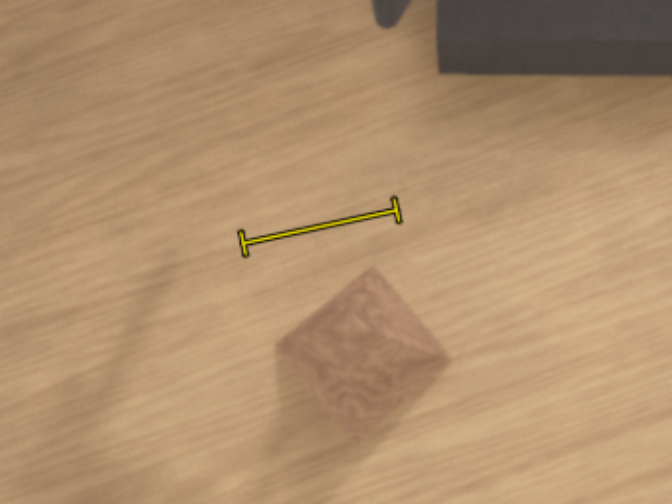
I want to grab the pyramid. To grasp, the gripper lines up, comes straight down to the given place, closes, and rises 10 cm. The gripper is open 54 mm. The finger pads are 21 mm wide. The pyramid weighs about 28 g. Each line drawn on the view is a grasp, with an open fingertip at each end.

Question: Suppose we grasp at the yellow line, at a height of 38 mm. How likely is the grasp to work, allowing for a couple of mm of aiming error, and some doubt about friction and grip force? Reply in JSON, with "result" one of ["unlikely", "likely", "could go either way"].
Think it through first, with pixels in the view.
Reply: Open fingertips: (243, 243) and (396, 210)
Way in: clear.
Between the pads: nothing. They close 17 mm to the side of it.
Answer: {"result": "unlikely"}
